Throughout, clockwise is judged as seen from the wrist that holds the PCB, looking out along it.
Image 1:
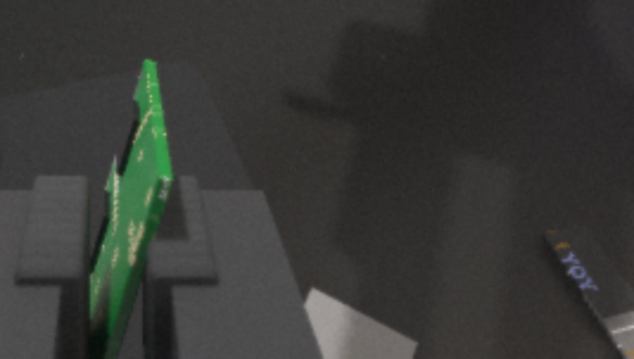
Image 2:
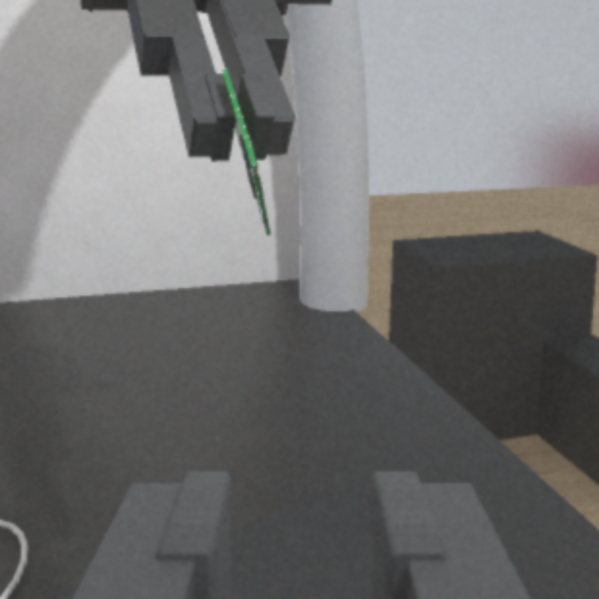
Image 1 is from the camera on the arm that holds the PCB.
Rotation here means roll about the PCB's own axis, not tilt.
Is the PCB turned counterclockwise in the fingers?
No
